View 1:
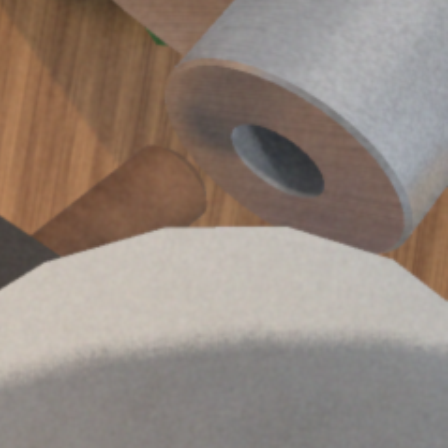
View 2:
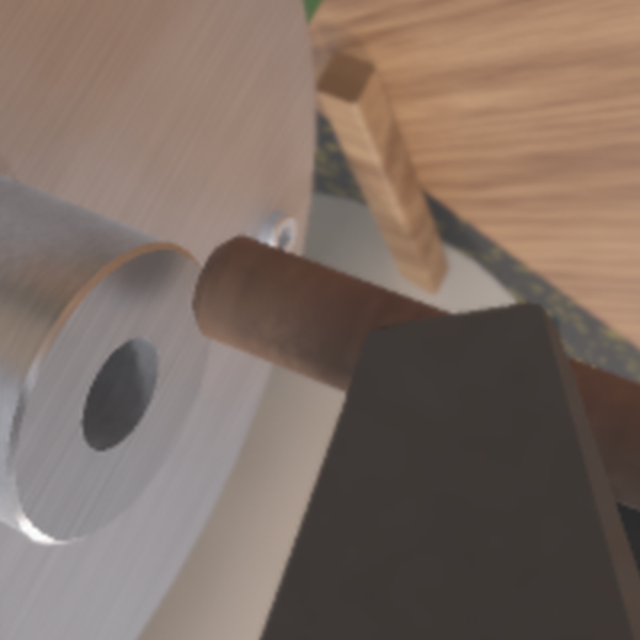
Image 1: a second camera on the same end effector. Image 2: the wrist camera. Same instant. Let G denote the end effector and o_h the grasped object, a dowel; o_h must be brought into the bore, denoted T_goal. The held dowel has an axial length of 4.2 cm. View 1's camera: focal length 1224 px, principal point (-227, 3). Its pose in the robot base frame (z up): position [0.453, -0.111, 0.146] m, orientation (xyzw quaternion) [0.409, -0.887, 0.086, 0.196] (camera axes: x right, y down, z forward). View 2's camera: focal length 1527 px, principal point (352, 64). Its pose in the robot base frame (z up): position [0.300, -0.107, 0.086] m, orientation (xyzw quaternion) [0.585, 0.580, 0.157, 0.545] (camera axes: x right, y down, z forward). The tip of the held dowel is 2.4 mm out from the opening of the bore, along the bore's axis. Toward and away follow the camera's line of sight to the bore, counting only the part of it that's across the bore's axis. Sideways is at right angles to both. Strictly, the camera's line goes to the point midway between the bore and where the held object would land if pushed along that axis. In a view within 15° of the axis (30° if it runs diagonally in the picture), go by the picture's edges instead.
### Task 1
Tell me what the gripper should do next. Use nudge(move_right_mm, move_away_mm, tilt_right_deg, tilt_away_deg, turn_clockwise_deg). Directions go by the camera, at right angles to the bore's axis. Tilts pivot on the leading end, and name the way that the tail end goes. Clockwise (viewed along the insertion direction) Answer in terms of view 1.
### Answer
nudge(5.1, -7.9, 9, 3, 0)
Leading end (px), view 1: (180, 174)
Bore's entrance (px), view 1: (276, 161)
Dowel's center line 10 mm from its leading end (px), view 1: (98, 240)
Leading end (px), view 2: (211, 280)
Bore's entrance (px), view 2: (121, 394)
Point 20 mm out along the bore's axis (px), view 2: (372, 511)
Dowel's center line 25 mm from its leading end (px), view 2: (553, 412)
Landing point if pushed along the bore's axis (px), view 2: (183, 269)
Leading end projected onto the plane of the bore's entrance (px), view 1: (196, 155)
